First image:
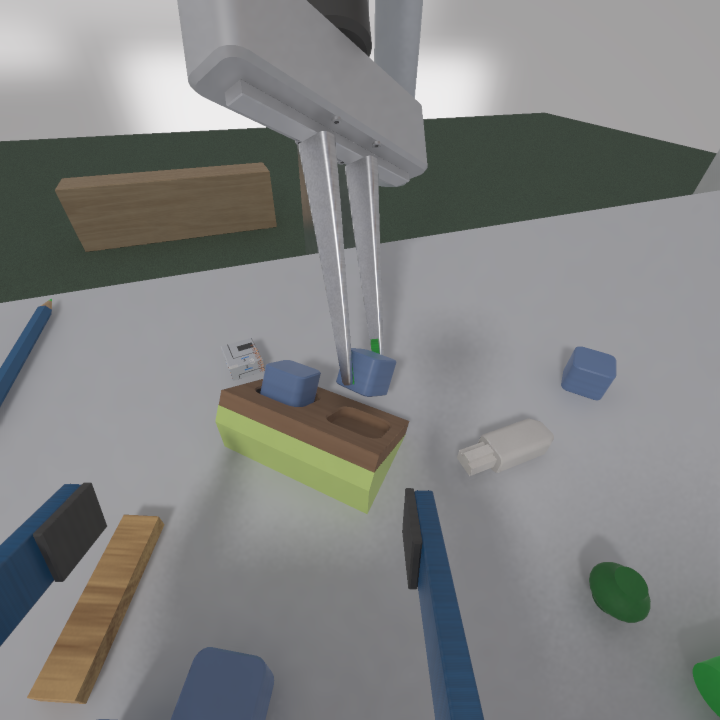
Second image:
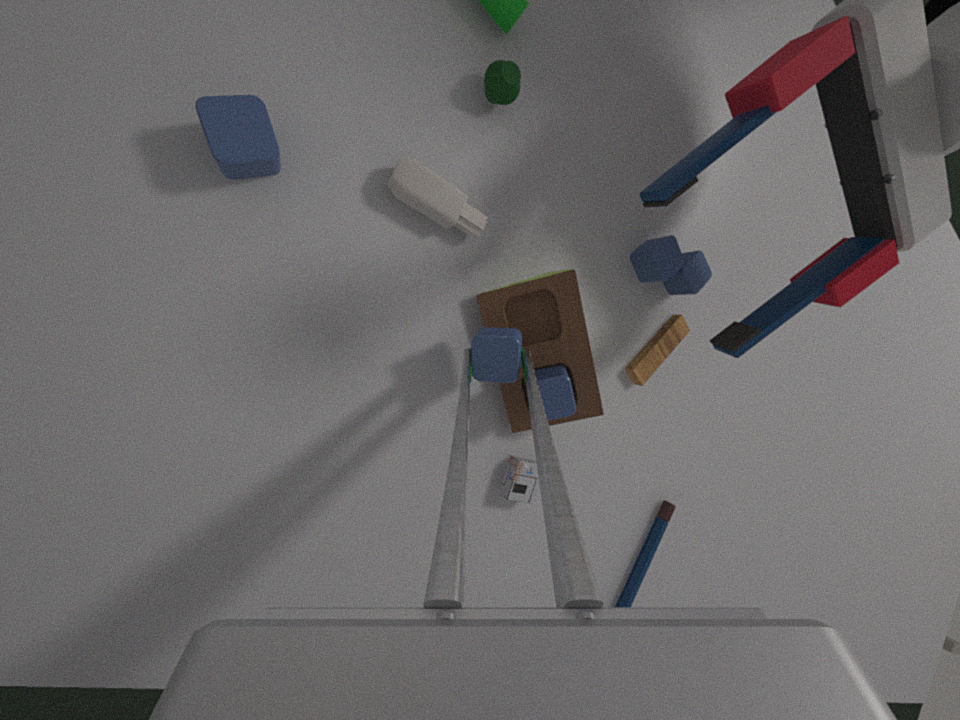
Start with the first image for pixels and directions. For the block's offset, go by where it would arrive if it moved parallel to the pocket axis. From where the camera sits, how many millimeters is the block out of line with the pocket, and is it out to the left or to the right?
3 mm, to the left
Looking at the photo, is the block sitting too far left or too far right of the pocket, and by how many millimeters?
Too far left, 3 mm
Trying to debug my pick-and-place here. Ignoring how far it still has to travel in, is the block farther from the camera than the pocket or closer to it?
Farther
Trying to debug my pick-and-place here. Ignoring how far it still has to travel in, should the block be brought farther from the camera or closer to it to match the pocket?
Closer
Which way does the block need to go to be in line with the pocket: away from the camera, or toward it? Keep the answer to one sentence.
It needs to go toward the camera.
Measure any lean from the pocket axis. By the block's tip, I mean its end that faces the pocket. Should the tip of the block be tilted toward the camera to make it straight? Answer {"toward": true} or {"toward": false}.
{"toward": false}
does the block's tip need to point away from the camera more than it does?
yes
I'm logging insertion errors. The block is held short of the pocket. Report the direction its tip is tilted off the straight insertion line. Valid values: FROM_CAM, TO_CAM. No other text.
TO_CAM
